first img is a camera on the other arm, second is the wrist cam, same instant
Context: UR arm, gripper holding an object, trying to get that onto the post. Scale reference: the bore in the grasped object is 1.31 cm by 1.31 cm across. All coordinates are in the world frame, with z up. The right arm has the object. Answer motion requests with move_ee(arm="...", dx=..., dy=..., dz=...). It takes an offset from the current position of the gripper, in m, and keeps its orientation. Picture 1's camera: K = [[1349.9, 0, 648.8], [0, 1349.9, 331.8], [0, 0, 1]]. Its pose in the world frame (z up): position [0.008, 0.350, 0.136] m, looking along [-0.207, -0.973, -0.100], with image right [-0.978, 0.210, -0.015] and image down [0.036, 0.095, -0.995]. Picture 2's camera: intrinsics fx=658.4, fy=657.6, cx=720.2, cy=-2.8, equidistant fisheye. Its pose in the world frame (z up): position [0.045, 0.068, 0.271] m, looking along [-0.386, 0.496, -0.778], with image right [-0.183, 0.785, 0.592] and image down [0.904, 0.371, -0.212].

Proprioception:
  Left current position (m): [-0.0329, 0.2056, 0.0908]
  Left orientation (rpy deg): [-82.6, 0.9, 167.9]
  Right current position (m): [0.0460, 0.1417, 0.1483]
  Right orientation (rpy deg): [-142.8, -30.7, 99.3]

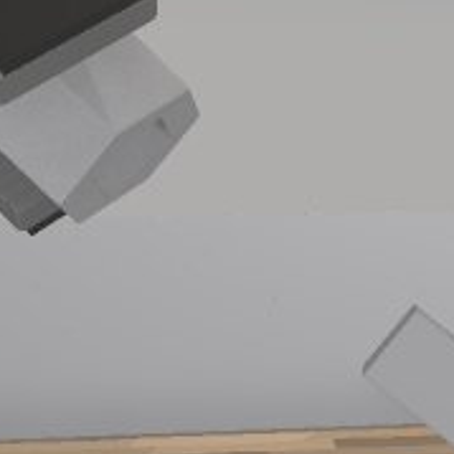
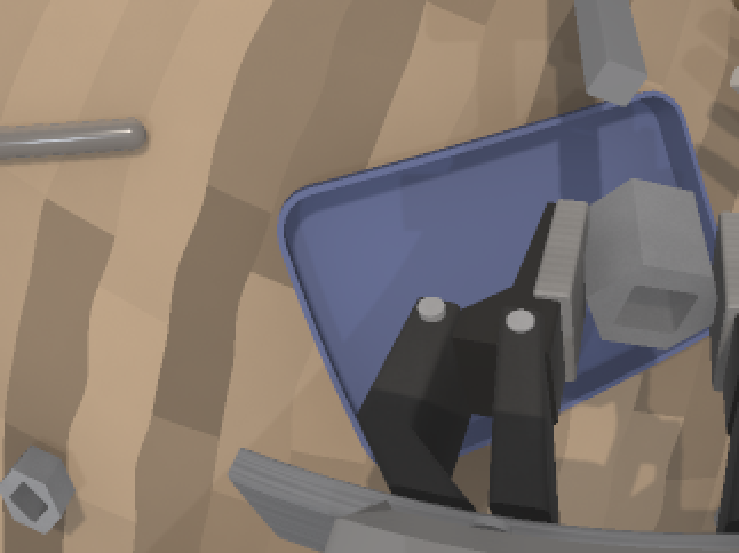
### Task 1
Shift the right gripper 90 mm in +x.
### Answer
move_ee(arm="right", dx=0.0900, dy=0.0000, dz=0.0000)
